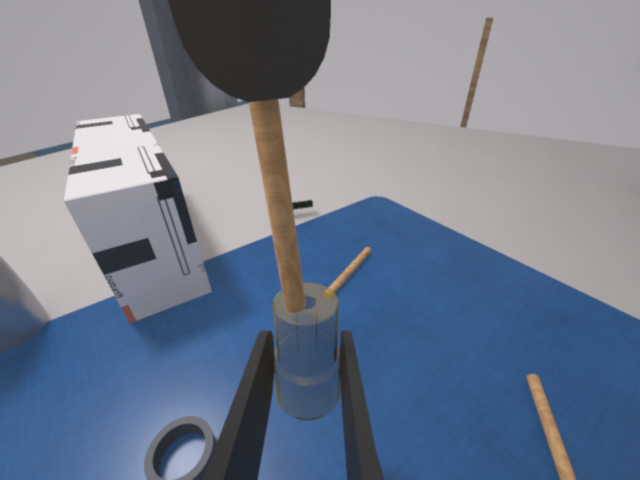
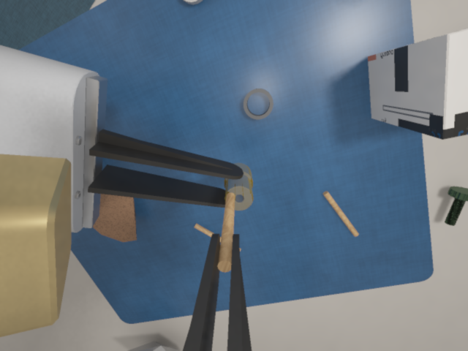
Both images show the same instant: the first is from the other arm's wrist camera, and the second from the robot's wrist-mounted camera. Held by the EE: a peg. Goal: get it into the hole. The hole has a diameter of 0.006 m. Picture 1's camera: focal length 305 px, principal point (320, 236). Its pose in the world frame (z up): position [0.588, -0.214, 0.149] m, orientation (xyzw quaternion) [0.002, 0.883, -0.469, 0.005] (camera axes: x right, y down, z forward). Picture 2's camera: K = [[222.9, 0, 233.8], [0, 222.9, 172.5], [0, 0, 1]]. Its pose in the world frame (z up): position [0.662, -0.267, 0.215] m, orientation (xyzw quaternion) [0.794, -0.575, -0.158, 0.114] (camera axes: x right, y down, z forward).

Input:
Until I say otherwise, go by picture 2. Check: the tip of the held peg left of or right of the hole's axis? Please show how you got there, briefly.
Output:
Tip at (230, 196), hole at (239, 199)
Gap along the axis ≈ 3.7 mm
Pushed straight in, it lands at (230, 193)
Its miss has a component of 8.3 px left
Scale that way ≈ 1.54 px/mm
Offset = 8.3 / 1.54 = 5.4 mm
=> Left
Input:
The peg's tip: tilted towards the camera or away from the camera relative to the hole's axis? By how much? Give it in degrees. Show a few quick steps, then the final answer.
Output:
Tip at (230, 196)
50 mm back along its center line: (226, 247)
If it were straight, that would be at (229, 255)
The difference has a component of 8.0 px towards the camera
At about 1.82 px/mm, that's 8.0 / 1.82 = 4.4 mm
Its tail end leans asin(4.4 / 50) = 5° that way, so its tip points away from the camera
=> 5 deg away
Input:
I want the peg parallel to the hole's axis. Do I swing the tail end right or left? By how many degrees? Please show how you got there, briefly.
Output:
Tip at (230, 196)
50 mm back along its center line: (226, 247)
If it were straight, that would be at (229, 255)
The difference has a component of 2.5 px left
At about 2.37 px/mm, that's 2.5 / 2.37 = 1.1 mm
Its tail end leans asin(1.1 / 50) = 1° that way, so its tip points right
=> 1 deg right
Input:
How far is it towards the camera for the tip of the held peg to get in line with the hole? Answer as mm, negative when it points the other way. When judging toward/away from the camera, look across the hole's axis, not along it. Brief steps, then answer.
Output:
Picture 2: tip at (230, 196), hole at (239, 199)
Picture 1: tip at (295, 305), hole at (306, 301)
Let g be the gap along the axis, d the offset away from picture 2's camera, and s the offset to the right in picture 2
s ≈ -5.4 mm
In picture 2 it looks -1.9 mm out along the axis: 0.51 g + 0.86 d + 0.03 s = -1.9
In picture 1 it looks -1.0 mm out along the axis: 0.78 g + 0.15 d + 0.61 s = -1.0
Solving: g = 3.8 mm, d = -4.2 mm
=> -4.2
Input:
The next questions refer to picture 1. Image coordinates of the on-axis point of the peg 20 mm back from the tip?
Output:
(285, 238)
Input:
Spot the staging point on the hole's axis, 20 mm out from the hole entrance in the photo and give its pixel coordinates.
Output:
(304, 237)
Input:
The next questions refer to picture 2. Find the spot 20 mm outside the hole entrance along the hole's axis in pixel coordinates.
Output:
(239, 217)
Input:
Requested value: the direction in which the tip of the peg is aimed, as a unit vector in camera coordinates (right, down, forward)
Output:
[0.02, -0.33, 0.94]
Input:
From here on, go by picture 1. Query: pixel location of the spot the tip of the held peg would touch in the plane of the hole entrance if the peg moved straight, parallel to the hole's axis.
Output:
(295, 316)
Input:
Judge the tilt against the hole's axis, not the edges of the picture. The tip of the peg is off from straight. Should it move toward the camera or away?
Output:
toward
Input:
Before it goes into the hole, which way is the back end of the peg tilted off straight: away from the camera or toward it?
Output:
The back end is tilted 2° toward the camera.
